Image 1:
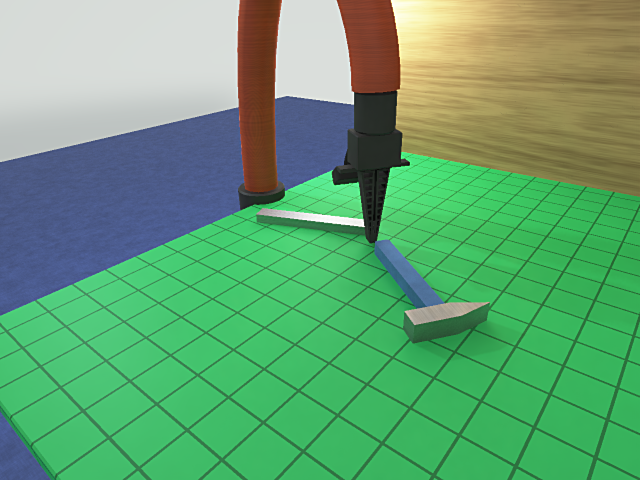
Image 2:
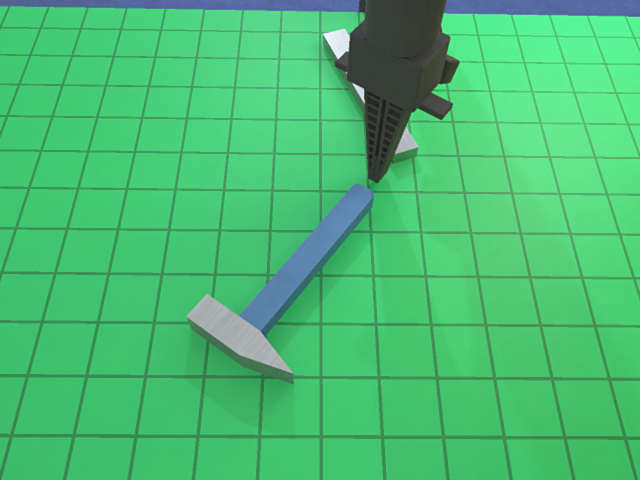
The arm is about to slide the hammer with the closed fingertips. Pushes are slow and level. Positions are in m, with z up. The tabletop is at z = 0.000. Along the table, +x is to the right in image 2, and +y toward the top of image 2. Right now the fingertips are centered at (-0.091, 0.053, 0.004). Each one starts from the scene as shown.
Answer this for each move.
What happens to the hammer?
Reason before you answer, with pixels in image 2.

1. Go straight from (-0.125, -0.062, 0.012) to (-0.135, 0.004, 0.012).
Center of mass: (244, 328)
Path: (346, 273) to (334, 211)
Looking along the push, its line passes 0.093 m right of the center of mass.
Pushing on the right turns it counterclockwise.
Answer: It slides, and turns counterclockwise by about 10° (seen from above).

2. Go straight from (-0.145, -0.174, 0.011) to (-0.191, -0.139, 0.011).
Center of mass: (244, 328)
Path: (324, 399) to (267, 356)
Looking along the push, its line passes 0.006 m left of the center of mass.
Pushing on the left turns it clockwise.
Answer: It slides, and turns clockwise by about 5° (seen from above).

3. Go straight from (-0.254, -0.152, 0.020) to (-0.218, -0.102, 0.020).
Center of mass: (244, 328)
Path: (184, 366) to (236, 308)
Looking along the push, its line passes 0.014 m left of the center of mass.
Pushing on the left turns it clockwise.
Answer: It slides, and turns clockwise by about 25° (seen from above).

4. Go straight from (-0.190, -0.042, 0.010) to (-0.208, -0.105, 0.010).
Center of mass: (244, 328)
Path: (274, 253) to (248, 317)
Looking along the push, its line passes 0.001 m right of the center of mass.
The fingertip meets that side 71° from head-on, so it slides along it, and the force ends up left of the center of mass.
That turns it clockwise.
Answer: It slides, and turns clockwise by about 10° (seen from above).

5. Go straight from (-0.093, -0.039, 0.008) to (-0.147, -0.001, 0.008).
Center of mass: (244, 328)
Path: (380, 252) to (322, 217)
Looking along the push, its line passes 0.131 m right of the center of mass.
Pushing on the right turns it counterclockwise.
Answer: It slides, and turns counterclockwise by about 15° (seen from above).

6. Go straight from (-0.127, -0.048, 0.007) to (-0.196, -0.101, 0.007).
Center of mass: (244, 328)
Path: (343, 261) to (264, 315)
Looking along the push, its line passes 0.002 m right of the center of mass.
The fingertip meets that side 74° from head-on, so it slides along it, and the force ends up right of the center of mass.
That turns it counterclockwise.
Answer: It slides, and turns counterclockwise by about 25° (seen from above).

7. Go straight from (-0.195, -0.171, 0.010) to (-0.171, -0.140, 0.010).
Center of mass: (244, 328)
Path: (259, 395) to (291, 357)
Looking along the push, its line passes 0.046 m right of the center of mass.
Pushing on the right turns it counterclockwise.
Answer: It slides, and turns counterclockwise by about 25° (seen from above).

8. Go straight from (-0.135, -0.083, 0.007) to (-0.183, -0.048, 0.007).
Center of mass: (244, 328)
Path: (335, 296) to (281, 261)
Looking along the push, its line passes 0.071 m right of the center of mass.
Pushing on the right turns it counterclockwise.
Answer: It slides, and turns counterclockwise by about 25° (seen from above).
